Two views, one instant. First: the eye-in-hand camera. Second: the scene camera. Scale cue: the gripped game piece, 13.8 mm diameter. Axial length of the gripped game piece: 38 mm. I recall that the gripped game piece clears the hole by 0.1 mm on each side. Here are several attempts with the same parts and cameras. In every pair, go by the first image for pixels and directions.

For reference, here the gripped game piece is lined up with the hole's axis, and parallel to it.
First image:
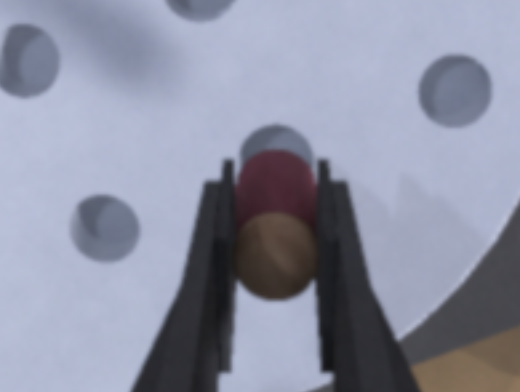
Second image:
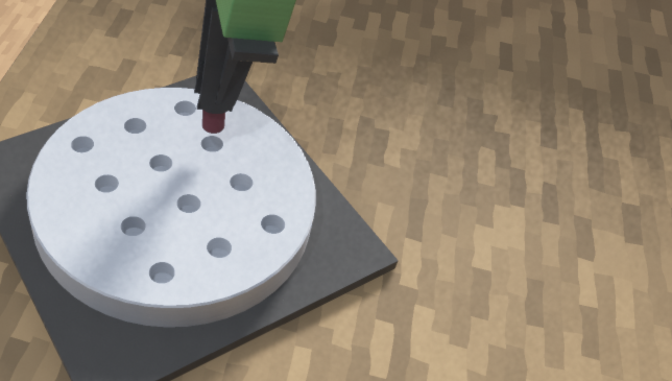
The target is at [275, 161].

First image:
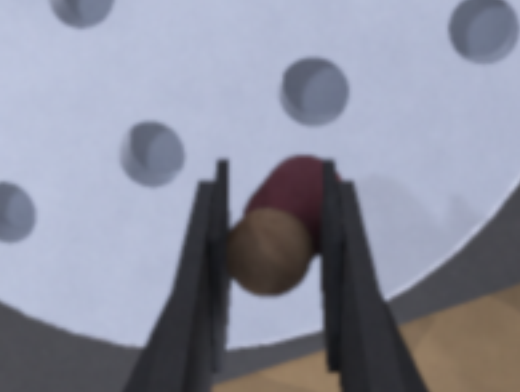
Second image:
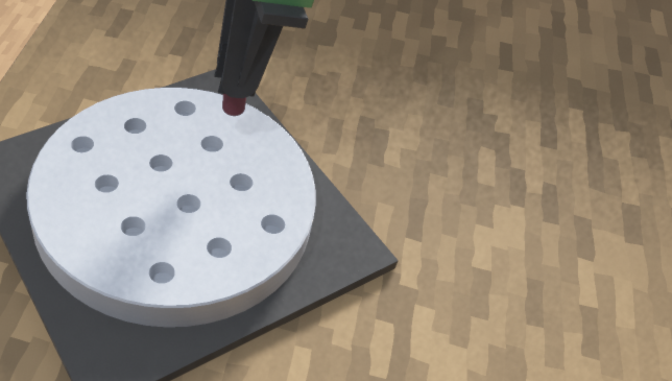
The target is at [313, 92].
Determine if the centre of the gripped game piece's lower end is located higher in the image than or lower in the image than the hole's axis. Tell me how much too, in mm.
11.7 mm lower
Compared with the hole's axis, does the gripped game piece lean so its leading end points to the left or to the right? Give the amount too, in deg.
6 degrees right
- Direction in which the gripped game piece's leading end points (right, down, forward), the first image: [0.19, -0.29, 0.94]

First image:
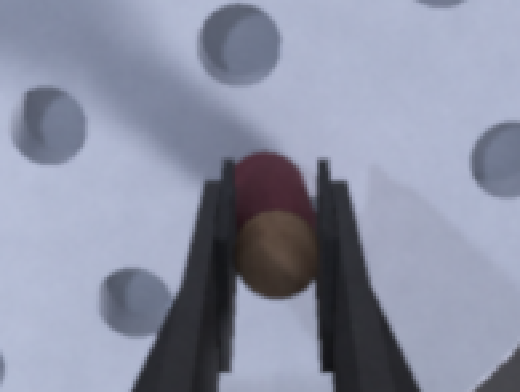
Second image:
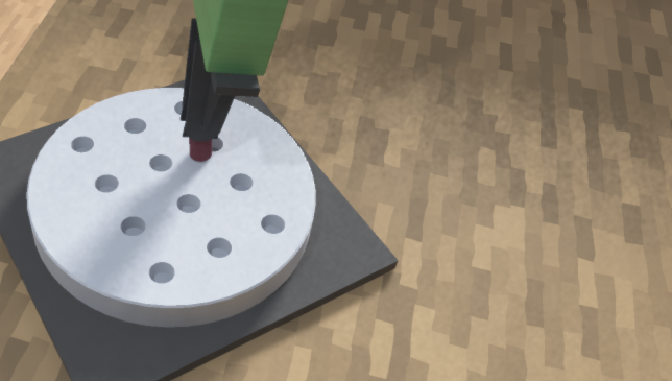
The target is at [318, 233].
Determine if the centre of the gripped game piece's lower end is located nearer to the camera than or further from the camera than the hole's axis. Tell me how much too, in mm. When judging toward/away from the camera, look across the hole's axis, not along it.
8.8 mm nearer
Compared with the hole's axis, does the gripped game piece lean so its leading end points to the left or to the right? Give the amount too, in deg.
4 degrees left
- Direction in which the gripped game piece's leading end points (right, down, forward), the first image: [-0.07, -0.32, 0.94]
